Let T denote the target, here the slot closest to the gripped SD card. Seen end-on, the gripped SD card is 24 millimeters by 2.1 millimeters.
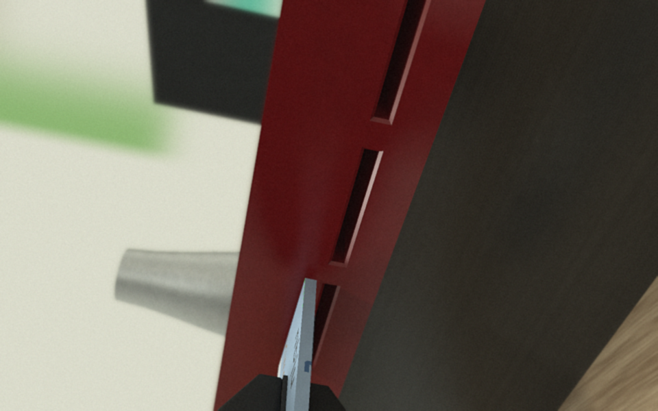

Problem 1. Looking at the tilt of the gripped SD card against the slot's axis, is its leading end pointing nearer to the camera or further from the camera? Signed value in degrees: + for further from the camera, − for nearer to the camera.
+3
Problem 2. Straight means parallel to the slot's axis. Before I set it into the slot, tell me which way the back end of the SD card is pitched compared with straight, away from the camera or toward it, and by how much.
Toward the camera by 3°
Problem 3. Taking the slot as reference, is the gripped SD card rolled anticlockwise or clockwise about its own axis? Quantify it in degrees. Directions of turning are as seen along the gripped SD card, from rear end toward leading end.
clockwise, 2 degrees
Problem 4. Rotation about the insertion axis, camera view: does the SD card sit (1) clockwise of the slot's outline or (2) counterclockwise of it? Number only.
1
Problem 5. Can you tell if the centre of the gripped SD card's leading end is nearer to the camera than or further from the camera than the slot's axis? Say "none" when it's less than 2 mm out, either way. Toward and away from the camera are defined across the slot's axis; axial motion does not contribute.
nearer
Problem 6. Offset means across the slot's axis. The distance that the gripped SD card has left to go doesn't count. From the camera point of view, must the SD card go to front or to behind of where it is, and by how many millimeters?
To behind, 3.3 mm
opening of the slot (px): (317, 329)
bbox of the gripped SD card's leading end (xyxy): [279, 277, 316, 367]
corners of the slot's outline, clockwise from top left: (324, 285), (337, 287), (311, 369), (300, 367)
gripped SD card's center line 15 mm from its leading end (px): (290, 387)
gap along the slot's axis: 2.2 mm
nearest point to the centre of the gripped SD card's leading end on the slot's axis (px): (317, 338)
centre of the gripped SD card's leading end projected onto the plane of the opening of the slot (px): (297, 316)
